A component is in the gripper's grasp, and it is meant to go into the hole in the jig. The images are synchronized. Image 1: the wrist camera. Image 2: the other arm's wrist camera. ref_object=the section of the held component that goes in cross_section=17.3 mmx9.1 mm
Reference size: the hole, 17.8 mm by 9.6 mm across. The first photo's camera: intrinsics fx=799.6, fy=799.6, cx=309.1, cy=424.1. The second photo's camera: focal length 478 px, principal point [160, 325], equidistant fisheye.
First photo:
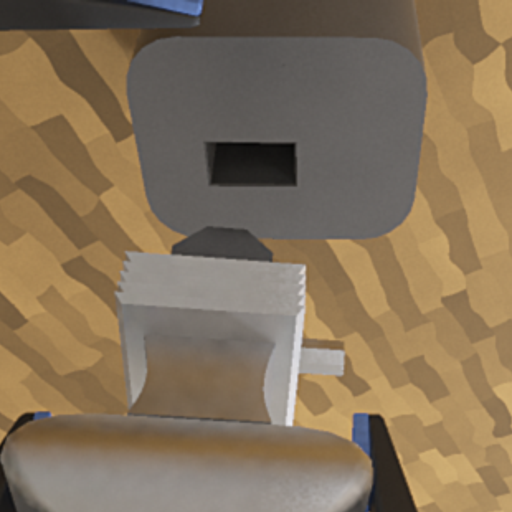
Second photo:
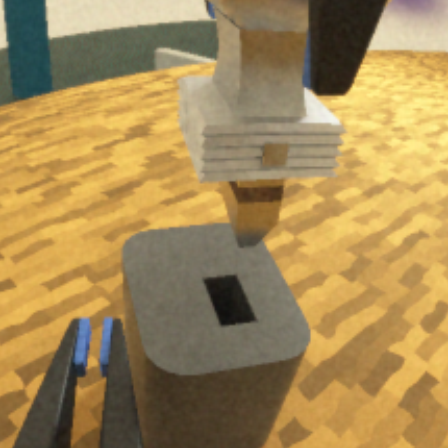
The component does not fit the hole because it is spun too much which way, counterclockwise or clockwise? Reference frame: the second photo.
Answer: clockwise
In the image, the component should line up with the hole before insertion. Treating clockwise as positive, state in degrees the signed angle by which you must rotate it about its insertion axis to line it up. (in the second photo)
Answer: -5.1°
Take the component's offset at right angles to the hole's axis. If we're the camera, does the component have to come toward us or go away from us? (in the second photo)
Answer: away from us
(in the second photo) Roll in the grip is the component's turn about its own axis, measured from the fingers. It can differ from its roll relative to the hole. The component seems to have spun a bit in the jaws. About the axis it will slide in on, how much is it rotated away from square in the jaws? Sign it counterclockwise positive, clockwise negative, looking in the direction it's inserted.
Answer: -5.1°
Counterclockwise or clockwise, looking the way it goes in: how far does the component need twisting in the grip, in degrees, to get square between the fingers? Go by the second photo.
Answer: counterclockwise, 5.1 degrees
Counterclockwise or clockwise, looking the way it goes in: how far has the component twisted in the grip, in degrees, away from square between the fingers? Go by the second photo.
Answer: clockwise, 5.1 degrees
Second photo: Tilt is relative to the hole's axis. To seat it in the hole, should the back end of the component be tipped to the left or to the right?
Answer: right
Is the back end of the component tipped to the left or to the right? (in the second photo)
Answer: left
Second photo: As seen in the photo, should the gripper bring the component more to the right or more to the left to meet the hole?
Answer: It should bring it more to the left.
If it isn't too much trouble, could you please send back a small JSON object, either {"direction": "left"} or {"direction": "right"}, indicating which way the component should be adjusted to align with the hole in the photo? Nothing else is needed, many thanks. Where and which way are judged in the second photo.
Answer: {"direction": "left"}
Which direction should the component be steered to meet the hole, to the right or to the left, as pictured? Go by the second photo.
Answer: It should be steered to the left.
